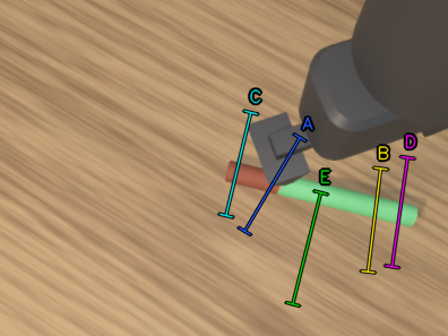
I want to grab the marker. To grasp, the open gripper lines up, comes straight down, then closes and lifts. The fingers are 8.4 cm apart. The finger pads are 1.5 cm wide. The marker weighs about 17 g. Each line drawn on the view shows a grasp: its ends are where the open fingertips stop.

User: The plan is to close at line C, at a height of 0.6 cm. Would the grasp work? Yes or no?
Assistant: Yes
